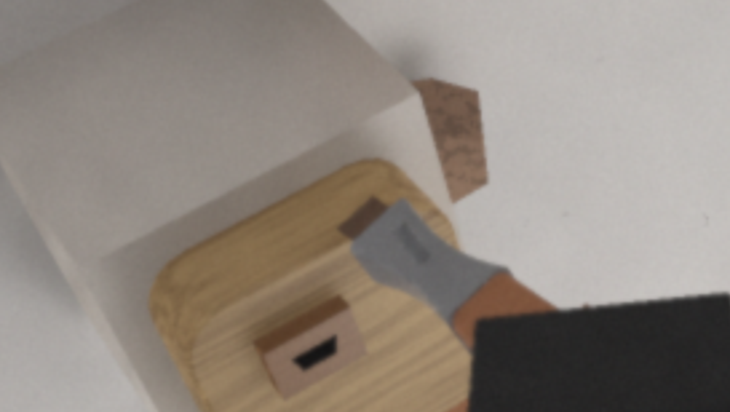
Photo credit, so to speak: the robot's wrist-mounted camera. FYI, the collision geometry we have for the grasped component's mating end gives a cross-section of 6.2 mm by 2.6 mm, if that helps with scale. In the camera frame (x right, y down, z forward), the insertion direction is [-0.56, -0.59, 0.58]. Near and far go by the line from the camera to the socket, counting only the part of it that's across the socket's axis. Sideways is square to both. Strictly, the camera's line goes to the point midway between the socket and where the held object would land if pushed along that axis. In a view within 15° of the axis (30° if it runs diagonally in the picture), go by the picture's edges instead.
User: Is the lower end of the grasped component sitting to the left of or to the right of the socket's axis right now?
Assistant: Right
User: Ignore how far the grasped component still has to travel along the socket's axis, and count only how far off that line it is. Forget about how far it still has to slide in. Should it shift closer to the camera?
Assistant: No
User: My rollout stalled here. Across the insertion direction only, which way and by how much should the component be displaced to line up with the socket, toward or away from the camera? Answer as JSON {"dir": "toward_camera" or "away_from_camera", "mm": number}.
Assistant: {"dir": "away_from_camera", "mm": 14}
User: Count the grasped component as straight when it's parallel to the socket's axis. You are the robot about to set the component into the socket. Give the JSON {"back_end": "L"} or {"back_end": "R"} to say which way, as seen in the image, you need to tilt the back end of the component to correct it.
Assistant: {"back_end": "L"}
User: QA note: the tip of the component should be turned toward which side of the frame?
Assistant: Right
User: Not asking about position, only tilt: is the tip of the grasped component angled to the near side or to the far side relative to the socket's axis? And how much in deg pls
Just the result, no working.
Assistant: Far side, 8 degrees
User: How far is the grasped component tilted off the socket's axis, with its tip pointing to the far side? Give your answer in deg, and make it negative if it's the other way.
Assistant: 8
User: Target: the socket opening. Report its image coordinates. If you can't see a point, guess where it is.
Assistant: (317, 354)
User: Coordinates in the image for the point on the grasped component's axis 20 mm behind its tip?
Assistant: (442, 278)
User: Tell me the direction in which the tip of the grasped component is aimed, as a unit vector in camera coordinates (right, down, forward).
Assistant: [-0.59, -0.44, 0.67]
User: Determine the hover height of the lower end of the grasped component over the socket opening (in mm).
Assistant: 1 mm
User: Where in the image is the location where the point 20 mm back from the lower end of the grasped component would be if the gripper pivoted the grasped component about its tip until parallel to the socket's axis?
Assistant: (437, 305)
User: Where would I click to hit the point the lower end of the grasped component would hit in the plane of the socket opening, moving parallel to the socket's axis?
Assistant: (357, 216)
